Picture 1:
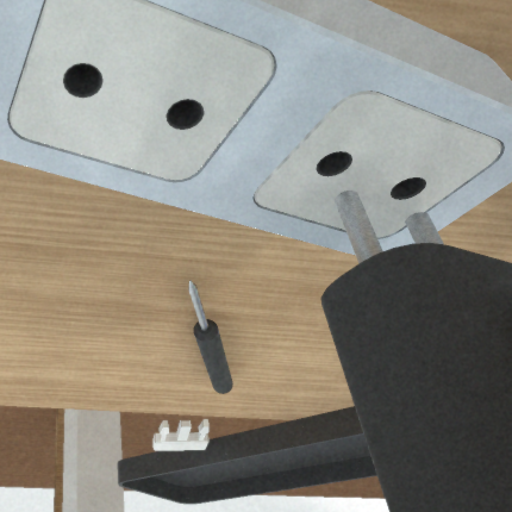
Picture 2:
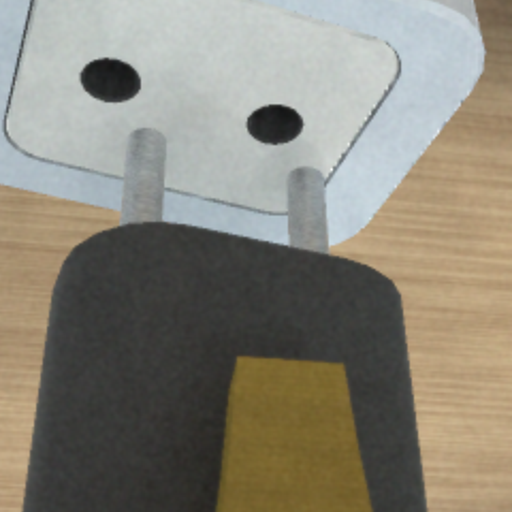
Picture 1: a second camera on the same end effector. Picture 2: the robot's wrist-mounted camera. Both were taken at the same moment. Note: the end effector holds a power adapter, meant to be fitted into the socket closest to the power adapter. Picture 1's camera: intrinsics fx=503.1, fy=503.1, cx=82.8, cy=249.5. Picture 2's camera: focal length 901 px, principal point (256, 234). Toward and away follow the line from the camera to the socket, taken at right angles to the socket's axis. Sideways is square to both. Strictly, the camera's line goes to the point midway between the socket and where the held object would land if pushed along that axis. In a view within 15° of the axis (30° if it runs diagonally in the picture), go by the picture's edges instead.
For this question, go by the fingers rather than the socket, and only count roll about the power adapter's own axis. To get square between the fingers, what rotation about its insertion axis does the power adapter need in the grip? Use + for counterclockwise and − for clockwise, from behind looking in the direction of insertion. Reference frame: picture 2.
13.1°
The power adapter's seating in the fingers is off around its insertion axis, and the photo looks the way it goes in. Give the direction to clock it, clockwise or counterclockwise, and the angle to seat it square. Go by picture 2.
counterclockwise, 13.1°
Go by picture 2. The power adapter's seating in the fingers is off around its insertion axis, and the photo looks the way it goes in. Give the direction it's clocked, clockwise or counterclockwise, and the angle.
clockwise, 13.1°
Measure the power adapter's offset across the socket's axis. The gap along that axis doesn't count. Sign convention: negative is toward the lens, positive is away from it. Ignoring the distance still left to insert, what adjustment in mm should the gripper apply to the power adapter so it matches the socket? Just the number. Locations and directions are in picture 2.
-5
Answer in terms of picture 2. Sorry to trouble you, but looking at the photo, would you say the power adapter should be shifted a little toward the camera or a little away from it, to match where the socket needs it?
toward
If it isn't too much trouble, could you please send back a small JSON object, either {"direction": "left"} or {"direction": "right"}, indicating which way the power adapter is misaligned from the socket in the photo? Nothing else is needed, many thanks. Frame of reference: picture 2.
{"direction": "right"}
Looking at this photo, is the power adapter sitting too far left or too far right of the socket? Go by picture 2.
It's sitting too far right.
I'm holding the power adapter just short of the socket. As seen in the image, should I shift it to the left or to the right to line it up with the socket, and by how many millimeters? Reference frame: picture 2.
To the left, 4 mm
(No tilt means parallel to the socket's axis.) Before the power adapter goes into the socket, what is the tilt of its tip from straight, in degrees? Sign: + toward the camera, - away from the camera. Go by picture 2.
+2.0°
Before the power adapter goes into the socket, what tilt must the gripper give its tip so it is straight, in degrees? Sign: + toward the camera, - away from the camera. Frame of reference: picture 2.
-2.0°
